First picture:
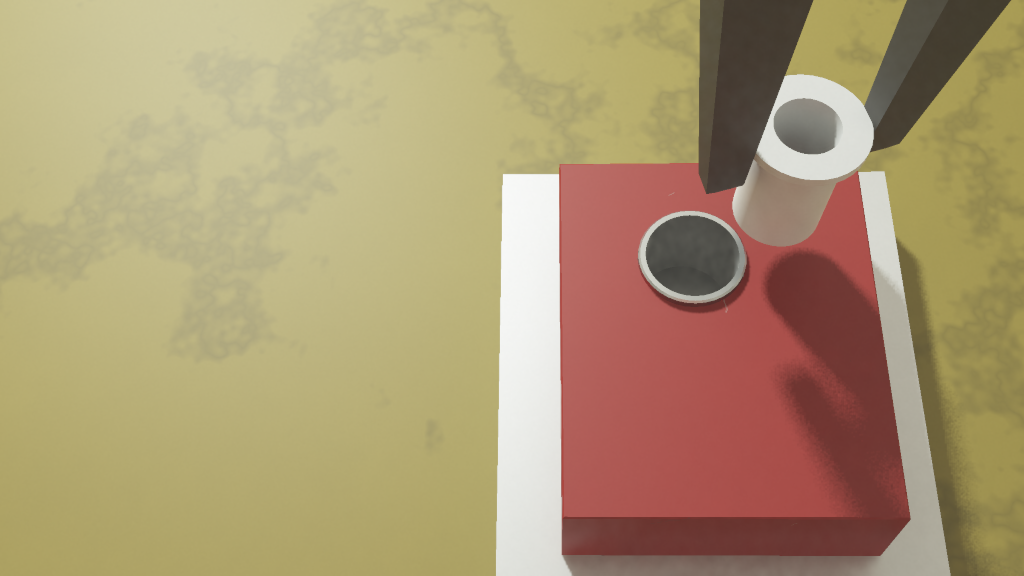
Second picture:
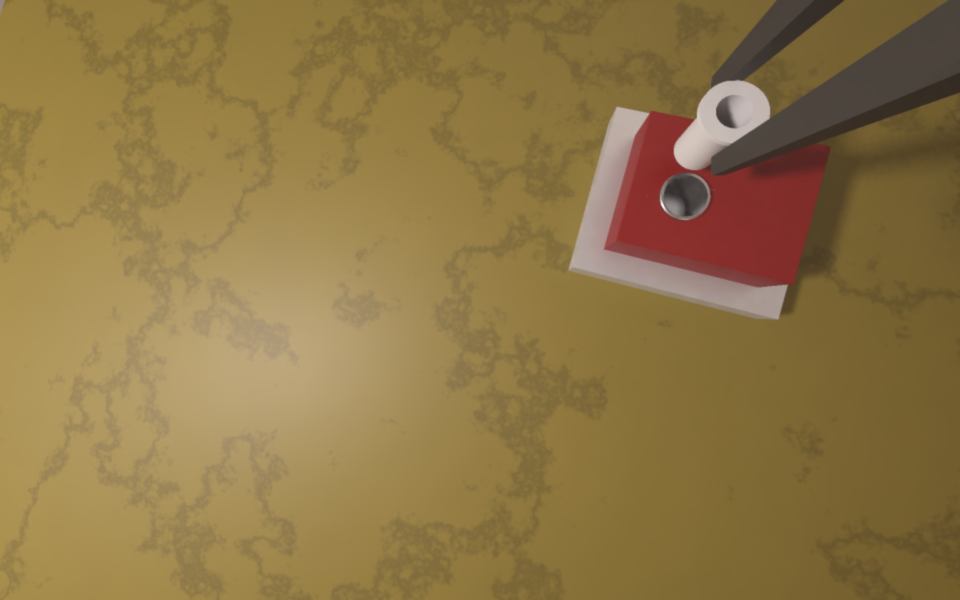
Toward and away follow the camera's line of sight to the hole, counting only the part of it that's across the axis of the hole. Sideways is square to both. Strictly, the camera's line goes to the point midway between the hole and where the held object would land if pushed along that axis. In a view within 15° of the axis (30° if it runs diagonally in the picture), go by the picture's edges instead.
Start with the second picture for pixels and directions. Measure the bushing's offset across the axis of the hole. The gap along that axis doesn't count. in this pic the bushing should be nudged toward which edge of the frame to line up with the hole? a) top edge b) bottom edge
b

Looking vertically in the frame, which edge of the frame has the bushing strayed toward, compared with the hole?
The top edge

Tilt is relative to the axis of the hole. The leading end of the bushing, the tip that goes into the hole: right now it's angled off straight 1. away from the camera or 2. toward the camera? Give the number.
2

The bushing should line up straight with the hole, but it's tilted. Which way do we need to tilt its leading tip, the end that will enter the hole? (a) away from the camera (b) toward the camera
a

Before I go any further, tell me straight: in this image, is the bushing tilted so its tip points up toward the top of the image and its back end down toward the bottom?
No

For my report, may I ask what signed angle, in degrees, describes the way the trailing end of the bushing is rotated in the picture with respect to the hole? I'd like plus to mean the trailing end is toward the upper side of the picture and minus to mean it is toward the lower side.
+2°

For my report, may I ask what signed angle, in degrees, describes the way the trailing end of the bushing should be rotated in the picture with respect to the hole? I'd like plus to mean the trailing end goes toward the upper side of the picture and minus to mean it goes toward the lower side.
-2°
